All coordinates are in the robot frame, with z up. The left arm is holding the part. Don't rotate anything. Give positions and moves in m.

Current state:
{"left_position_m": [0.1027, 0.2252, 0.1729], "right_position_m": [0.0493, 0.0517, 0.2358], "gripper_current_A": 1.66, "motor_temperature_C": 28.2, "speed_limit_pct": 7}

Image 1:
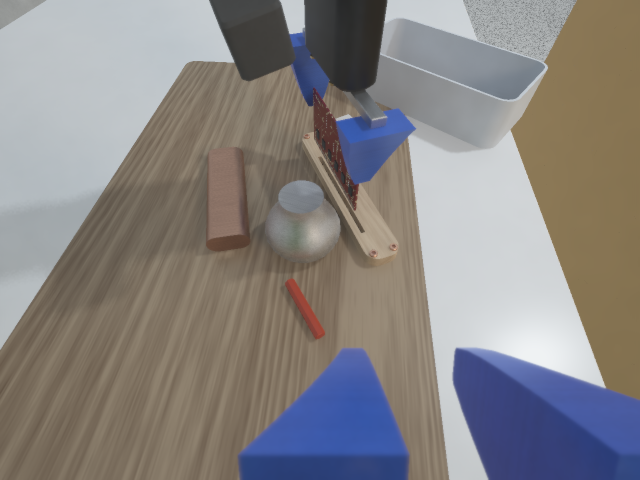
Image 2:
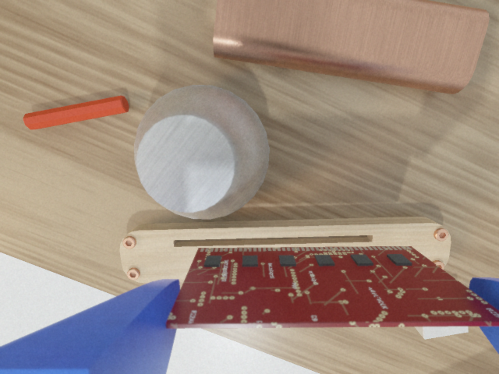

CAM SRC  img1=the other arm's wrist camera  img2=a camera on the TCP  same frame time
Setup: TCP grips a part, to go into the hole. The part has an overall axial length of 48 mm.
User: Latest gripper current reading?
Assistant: 1.66 A

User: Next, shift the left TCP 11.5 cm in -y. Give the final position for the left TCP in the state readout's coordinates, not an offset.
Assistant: [0.1027, 0.1102, 0.1729]
